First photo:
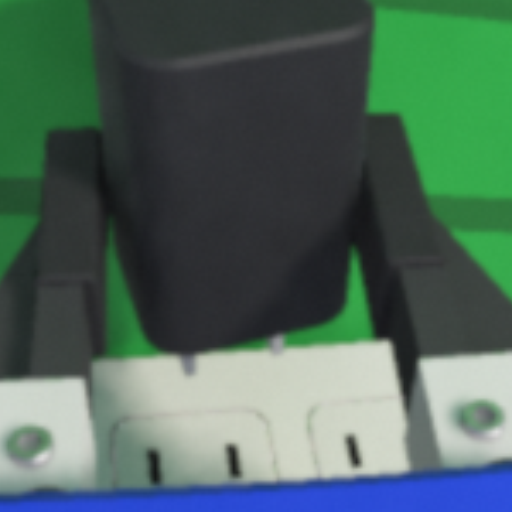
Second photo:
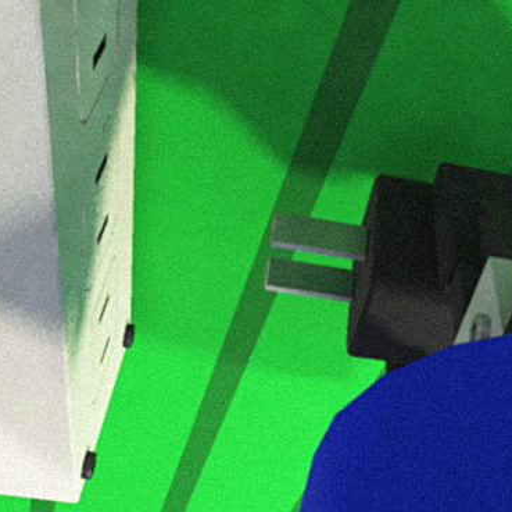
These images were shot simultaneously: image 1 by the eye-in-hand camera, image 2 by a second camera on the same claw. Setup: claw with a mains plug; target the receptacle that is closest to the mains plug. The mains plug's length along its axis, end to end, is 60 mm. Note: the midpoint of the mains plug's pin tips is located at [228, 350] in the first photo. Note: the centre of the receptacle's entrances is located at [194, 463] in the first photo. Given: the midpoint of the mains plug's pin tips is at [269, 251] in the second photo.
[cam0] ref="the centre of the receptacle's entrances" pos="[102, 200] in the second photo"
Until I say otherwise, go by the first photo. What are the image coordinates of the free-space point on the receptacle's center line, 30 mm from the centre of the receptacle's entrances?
[200, 341]

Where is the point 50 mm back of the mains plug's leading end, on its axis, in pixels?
[226, 56]

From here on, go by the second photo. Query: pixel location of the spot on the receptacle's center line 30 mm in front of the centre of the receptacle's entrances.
[288, 238]

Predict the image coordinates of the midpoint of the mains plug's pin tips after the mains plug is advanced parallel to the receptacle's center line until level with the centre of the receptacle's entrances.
[103, 218]

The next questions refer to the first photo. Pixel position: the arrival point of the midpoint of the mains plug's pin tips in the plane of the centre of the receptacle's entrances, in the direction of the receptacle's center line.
[219, 460]

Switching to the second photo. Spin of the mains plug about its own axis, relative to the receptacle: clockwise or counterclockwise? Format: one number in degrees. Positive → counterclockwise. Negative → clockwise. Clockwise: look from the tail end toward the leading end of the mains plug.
10

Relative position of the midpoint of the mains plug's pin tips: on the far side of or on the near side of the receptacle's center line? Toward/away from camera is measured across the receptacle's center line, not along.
Far side

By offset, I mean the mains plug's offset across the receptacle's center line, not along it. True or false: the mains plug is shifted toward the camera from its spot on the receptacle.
False

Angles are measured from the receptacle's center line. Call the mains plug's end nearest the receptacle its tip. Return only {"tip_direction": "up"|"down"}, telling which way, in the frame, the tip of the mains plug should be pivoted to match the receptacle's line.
{"tip_direction": "up"}

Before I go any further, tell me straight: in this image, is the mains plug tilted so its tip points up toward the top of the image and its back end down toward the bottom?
No

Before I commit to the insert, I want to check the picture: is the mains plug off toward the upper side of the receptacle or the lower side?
It's off toward the lower side in the picture.

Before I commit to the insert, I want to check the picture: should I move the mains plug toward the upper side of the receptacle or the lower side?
Move it toward the upper side in the picture.

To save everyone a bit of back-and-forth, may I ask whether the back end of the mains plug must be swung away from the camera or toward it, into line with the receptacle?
Away

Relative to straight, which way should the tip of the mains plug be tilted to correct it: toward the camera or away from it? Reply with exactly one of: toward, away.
toward

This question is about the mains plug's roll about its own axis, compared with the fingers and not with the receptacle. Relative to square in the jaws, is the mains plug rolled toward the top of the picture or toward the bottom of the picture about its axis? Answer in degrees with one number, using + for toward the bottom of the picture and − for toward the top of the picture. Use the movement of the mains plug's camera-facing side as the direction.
13

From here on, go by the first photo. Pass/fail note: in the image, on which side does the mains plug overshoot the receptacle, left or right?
Right
